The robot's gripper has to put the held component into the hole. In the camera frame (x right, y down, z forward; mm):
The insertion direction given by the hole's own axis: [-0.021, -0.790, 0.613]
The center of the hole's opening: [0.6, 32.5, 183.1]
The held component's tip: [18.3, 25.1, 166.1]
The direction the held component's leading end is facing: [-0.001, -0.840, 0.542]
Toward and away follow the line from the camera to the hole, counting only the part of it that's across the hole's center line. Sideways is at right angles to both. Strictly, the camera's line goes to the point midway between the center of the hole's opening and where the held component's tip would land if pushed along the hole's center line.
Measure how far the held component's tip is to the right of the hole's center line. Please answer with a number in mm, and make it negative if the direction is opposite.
+18.8
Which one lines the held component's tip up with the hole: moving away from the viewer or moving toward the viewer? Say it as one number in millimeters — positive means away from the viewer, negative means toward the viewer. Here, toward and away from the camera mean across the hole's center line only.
+16.7
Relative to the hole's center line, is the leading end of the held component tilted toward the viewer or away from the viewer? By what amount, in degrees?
toward, 5°
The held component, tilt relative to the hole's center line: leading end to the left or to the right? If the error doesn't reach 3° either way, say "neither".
neither
